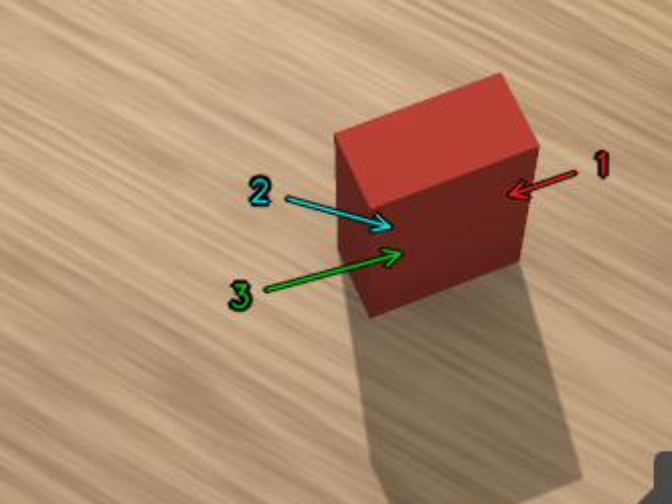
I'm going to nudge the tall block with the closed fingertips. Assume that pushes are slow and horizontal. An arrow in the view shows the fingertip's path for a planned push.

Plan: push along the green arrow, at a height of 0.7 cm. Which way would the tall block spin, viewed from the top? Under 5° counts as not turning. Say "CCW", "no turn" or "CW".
no turn
